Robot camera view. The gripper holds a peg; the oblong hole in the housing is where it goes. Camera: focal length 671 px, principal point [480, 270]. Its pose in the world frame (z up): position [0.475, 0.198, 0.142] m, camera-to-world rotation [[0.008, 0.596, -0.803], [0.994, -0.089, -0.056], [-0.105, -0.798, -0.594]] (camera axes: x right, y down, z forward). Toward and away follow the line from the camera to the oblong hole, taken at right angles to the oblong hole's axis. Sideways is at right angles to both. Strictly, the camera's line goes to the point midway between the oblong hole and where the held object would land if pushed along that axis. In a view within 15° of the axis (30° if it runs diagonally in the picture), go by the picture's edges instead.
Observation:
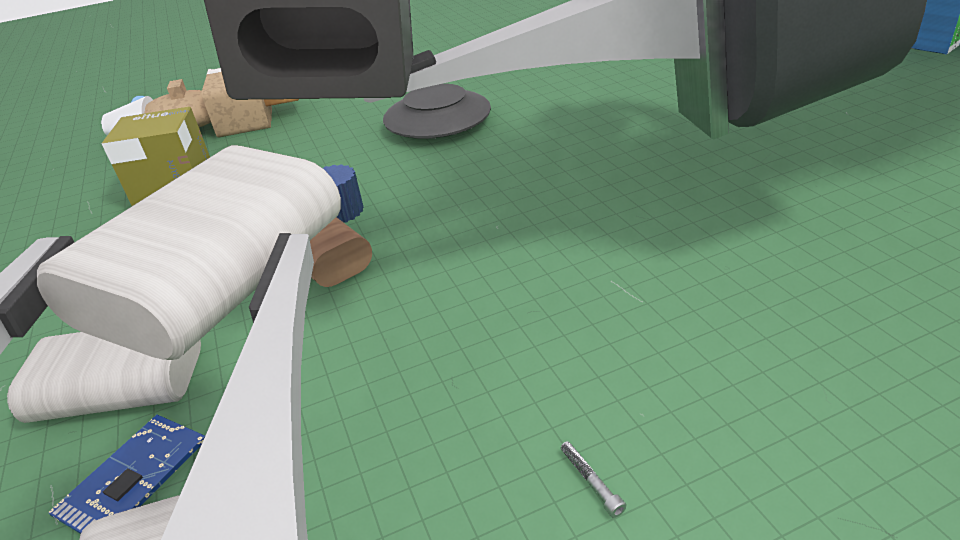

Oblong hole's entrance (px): [308, 43]
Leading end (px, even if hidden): [281, 181]
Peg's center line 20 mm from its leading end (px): [217, 230]
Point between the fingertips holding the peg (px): [180, 246]
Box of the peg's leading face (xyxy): [228, 149, 338, 213]
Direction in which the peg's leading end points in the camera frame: [0.40, -0.56, 0.73]
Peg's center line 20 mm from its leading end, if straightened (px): [257, 234]
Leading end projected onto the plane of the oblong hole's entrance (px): [306, 129]
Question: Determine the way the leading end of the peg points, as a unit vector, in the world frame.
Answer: [-0.92, 0.40, -0.03]
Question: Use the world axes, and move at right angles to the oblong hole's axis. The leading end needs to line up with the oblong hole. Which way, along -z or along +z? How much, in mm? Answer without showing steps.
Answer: +z, 20.3 mm
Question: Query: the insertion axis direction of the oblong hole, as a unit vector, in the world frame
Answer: [-1.00, 0.00, 0.00]
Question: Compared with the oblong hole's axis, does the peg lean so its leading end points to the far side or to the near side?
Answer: Near side
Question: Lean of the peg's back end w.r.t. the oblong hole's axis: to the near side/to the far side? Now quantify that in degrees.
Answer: Far side, 14.0°
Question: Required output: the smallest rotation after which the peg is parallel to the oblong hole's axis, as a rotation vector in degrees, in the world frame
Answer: [0, 2, 24]
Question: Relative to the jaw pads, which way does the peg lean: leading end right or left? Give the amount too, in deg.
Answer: Right, 23.8°
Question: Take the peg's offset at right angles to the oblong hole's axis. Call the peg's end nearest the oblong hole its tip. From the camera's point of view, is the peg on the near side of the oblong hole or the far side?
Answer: The far side.
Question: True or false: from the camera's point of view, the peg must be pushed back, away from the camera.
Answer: False
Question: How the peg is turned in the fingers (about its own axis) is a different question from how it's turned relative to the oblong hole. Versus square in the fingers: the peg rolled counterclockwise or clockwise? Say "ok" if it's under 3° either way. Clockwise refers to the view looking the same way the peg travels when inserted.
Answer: ok
